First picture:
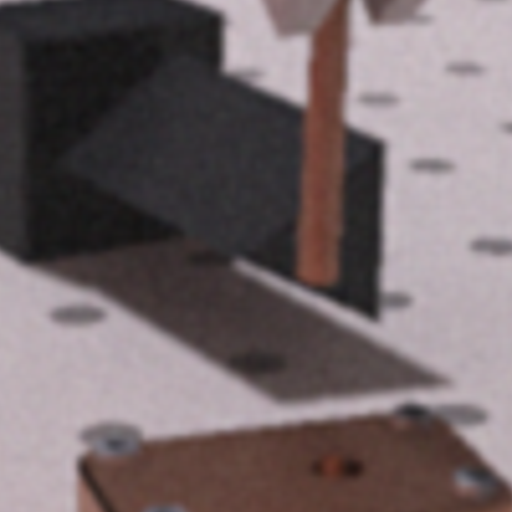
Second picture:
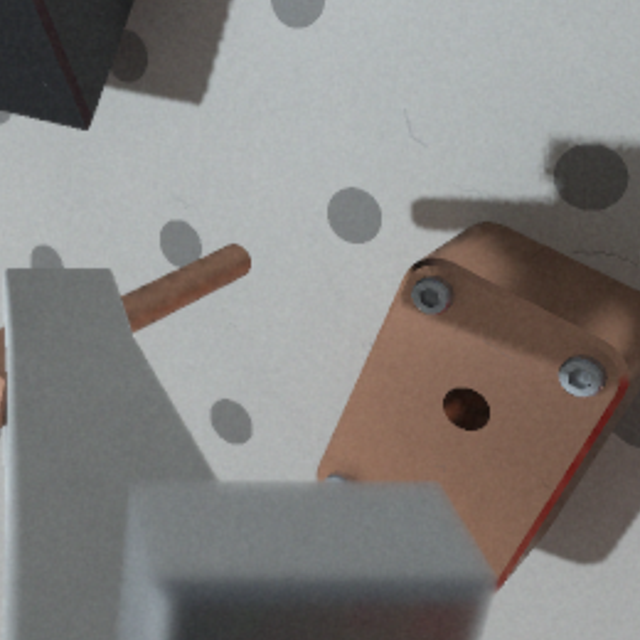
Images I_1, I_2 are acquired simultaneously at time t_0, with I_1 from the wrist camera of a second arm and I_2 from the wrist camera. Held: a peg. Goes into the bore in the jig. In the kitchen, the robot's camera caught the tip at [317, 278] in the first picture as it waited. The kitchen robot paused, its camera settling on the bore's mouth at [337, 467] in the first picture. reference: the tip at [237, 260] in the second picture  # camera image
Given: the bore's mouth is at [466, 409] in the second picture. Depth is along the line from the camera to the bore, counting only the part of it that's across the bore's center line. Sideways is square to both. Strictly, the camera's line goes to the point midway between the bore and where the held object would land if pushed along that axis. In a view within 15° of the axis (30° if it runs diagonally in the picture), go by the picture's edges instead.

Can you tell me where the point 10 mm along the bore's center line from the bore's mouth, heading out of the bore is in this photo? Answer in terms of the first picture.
[338, 394]
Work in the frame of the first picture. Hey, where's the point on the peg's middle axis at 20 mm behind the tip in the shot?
[324, 141]
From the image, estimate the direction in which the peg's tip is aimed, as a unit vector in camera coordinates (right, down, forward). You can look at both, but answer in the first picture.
[-0.08, 0.92, 0.38]
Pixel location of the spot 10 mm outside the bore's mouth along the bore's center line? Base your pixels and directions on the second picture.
[437, 435]
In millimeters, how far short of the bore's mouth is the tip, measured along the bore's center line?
11.9 mm
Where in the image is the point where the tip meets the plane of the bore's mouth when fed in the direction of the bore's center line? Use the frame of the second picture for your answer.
[277, 238]
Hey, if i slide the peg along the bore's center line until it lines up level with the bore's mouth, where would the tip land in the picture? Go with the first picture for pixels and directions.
[315, 358]
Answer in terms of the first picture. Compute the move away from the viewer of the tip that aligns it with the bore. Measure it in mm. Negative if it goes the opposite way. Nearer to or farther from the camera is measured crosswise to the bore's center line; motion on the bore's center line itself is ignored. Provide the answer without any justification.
-39.0
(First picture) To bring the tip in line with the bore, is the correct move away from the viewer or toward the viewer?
toward
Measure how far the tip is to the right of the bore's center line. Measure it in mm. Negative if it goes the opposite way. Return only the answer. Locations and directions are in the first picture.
-3.2
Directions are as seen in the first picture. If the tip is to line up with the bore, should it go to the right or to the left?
right
